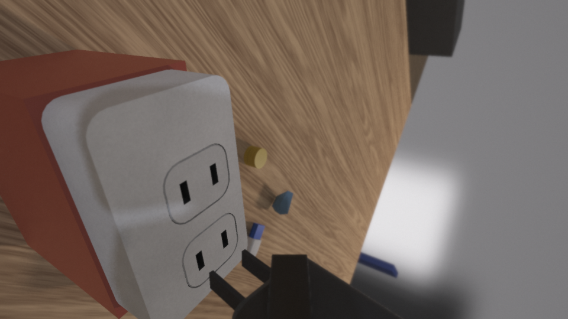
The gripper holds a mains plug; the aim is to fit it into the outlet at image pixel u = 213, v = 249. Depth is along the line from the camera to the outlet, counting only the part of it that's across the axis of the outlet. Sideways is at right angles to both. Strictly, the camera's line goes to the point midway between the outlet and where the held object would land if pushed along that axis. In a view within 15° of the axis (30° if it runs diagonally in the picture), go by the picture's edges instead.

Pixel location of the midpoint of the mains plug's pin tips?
(227, 267)
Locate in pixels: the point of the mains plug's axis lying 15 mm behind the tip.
(260, 294)
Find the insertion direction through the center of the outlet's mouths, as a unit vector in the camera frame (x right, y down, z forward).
[-0.84, -0.23, 0.49]
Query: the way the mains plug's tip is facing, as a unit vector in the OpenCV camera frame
[-0.75, -0.32, 0.58]
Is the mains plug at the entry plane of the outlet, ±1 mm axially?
No
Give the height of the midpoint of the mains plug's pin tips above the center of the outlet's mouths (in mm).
15 mm
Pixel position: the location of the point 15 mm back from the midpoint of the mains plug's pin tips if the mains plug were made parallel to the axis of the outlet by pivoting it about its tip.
(266, 287)
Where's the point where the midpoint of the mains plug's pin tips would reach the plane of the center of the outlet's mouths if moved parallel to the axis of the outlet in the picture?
(194, 249)
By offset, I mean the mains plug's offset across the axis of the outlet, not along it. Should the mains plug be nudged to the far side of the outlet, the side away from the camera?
Yes
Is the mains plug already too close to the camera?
Yes
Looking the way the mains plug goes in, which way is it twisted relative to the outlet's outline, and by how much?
Clockwise, 5°
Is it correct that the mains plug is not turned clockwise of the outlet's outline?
No
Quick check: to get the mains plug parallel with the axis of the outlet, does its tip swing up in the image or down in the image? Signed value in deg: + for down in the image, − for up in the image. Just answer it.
9
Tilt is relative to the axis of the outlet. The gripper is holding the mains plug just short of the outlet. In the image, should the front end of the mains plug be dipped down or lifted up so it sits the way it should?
down
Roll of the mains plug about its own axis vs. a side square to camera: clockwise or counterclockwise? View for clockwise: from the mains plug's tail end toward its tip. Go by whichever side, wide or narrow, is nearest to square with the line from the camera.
Clockwise
